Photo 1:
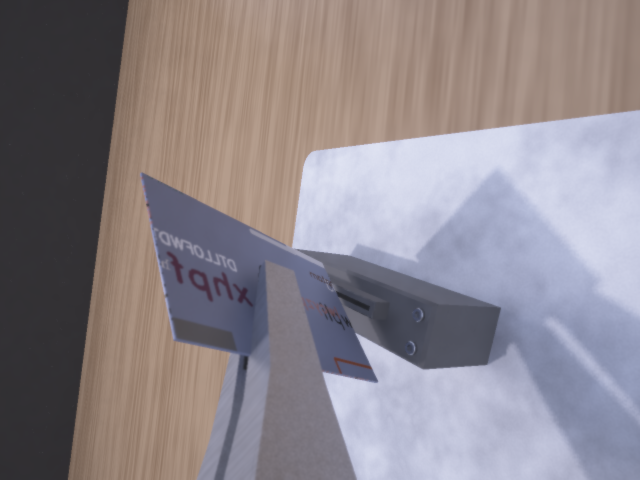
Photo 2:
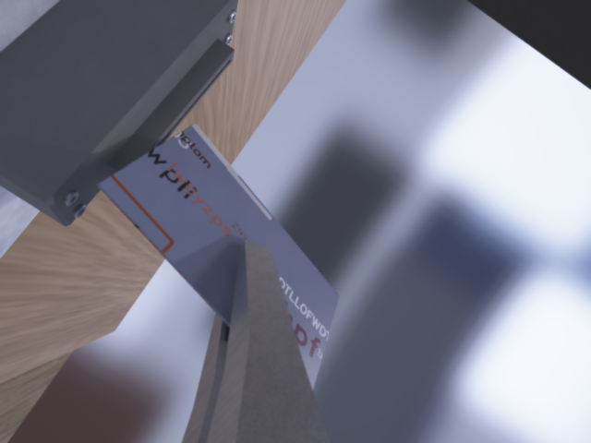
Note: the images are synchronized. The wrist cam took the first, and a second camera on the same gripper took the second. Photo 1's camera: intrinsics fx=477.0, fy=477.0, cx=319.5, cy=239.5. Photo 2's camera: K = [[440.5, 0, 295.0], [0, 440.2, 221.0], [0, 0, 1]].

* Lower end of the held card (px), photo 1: (347, 317)
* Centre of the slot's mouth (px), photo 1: (325, 288)
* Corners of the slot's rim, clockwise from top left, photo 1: (291, 270), (368, 305), (367, 310), (290, 274)
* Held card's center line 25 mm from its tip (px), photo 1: (307, 302)
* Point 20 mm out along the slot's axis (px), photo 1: (283, 285)
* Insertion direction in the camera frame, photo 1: [0.80, 0.11, 0.59]
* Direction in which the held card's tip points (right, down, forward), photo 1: [0.58, 0.33, 0.74]
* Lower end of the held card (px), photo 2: (154, 148)
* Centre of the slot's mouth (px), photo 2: (185, 113)
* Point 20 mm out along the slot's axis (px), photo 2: (236, 147)
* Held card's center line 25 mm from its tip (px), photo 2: (209, 211)
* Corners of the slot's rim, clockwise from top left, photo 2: (230, 59), (229, 62), (134, 175), (134, 173)
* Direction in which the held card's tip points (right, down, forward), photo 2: [-0.62, -0.75, -0.23]
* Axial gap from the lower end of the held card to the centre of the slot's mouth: 1.5 mm
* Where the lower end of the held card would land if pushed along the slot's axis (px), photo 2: (150, 145)
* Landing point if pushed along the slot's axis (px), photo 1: (350, 317)

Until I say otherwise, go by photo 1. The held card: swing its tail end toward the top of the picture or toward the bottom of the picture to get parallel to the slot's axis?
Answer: Down

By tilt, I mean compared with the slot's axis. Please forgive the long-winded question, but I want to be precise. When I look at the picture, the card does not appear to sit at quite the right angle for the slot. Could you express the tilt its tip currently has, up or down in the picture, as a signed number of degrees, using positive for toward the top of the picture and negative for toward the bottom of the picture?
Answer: -12°

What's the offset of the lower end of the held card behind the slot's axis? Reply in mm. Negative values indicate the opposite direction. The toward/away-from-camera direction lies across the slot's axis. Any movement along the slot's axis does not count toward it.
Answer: -16.2

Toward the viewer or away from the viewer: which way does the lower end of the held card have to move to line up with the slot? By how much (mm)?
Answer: 16.2 mm away

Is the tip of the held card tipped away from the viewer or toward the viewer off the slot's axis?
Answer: Away

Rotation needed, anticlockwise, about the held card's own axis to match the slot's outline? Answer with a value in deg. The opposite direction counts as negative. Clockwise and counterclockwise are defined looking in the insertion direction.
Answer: 36

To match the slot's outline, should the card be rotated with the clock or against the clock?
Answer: against
